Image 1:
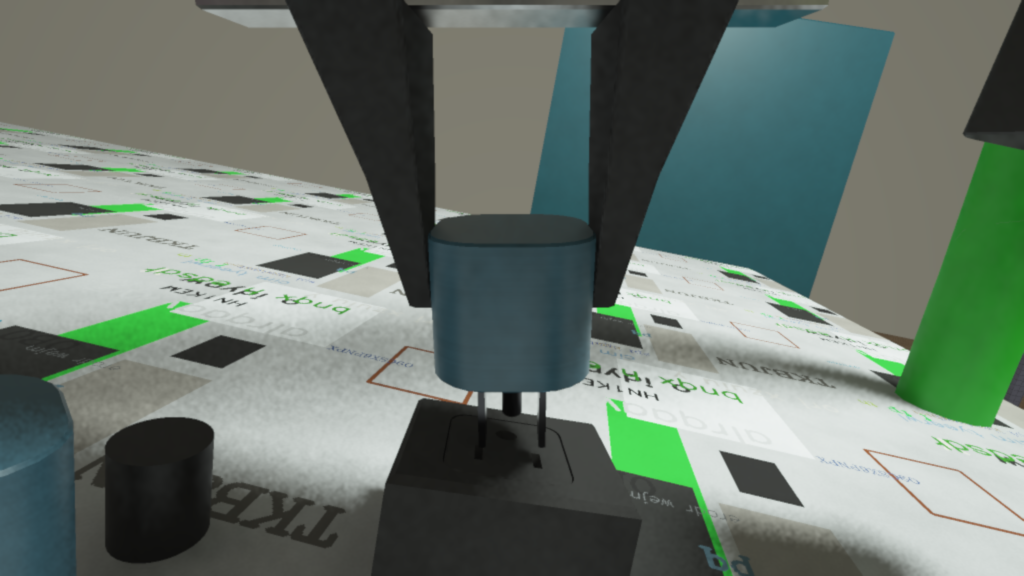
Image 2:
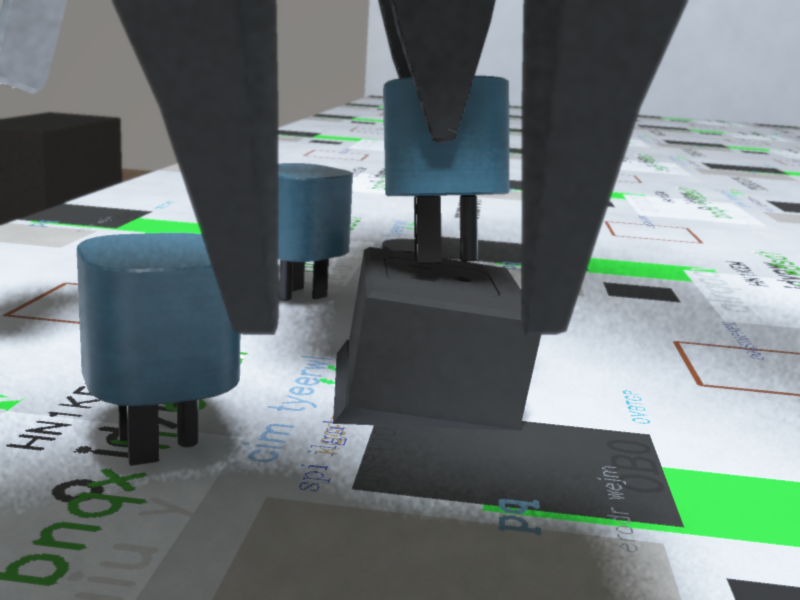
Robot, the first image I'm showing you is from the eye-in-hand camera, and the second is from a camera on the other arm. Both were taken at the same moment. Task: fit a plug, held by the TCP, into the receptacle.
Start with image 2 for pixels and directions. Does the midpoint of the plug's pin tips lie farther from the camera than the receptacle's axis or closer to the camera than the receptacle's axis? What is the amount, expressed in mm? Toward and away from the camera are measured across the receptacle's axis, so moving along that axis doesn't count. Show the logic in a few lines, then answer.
Image 2: tip at (447, 261), receptacle at (440, 276)
Image 1: tip at (512, 426), receptacle at (507, 446)
Let g be the gap along the axis, d the offset away from image 2's camera, and s the offset to the right in image 2
s ≈ 1.0 mm
In image 2 it looks 4.1 mm out along the axis: 0.97 g + 0.24 d = 4.1
In image 1 it looks 0.3 mm across the axis (right is positive): -1.0 d + 0.03 s = 0.3
Solving: g = 4.3 mm, d = -0.3 mm
Final answer: Closer, 0.3 mm
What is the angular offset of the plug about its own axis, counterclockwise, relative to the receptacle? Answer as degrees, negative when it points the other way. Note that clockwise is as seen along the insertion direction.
-2
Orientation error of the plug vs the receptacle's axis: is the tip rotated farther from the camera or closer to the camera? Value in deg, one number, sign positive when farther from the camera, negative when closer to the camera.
-9
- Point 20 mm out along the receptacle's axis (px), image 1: (522, 361)
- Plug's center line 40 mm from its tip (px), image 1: (512, 256)
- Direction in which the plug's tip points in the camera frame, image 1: [0.00, 0.95, 0.30]
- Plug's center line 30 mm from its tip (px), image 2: (445, 147)
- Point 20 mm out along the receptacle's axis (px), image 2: (454, 203)
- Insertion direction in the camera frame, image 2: [-0.17, 0.95, 0.27]
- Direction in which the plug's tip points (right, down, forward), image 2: [0.02, 0.99, 0.11]
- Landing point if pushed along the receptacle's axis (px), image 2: (444, 276)
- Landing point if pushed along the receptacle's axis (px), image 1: (508, 444)
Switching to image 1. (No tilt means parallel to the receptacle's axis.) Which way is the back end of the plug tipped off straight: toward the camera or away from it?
The back end is tipped toward the camera.
